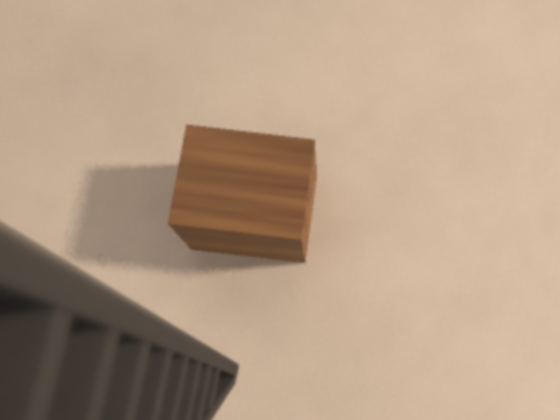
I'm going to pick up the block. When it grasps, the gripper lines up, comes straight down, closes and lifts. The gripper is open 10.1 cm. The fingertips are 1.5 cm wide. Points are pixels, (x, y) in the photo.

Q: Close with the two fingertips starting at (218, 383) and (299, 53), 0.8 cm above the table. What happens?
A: It's held firmly, and lifts cleanly.
